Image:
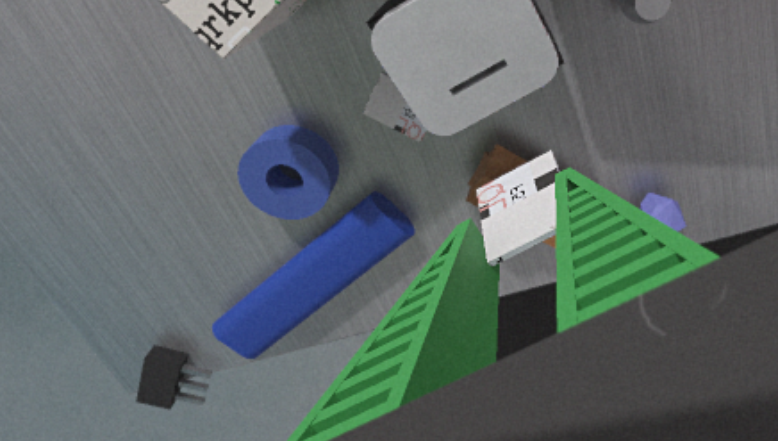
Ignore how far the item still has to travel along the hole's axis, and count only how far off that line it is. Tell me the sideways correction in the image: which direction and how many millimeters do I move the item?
Left, 11.8 mm

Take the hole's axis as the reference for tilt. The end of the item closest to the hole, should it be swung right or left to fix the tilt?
It should be swung right.

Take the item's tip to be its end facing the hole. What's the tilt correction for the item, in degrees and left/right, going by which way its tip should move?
6° right

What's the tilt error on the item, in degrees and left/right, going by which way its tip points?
6° left

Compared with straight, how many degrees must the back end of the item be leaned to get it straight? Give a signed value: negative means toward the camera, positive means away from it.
-9°

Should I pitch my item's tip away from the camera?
Yes.

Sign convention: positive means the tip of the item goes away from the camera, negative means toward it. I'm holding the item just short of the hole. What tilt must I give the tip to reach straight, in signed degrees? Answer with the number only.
9

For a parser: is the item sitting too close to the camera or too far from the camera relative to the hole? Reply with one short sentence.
It is too far from the camera.

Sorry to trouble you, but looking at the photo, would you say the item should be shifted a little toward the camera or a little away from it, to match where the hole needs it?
toward

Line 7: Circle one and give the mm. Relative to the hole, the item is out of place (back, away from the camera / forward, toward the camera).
Back, away from the camera, 4.9 mm
